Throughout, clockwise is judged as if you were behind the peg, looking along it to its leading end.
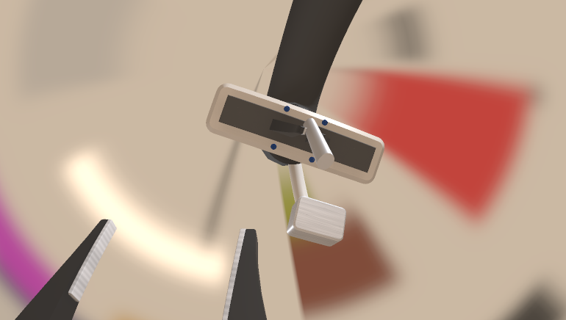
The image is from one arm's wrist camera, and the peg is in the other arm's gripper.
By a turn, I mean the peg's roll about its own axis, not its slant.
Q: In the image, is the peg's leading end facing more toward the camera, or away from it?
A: toward
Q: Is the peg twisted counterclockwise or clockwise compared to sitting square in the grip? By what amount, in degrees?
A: counterclockwise, 20°
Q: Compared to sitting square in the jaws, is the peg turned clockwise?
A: no
